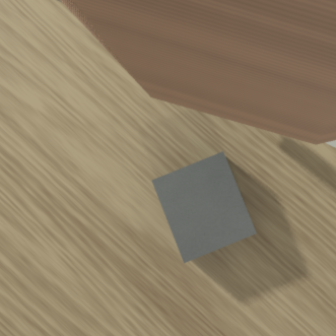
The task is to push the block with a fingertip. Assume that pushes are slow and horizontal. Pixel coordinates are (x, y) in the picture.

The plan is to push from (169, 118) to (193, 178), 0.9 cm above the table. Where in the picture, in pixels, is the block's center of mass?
(204, 206)

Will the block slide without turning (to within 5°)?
Yes.
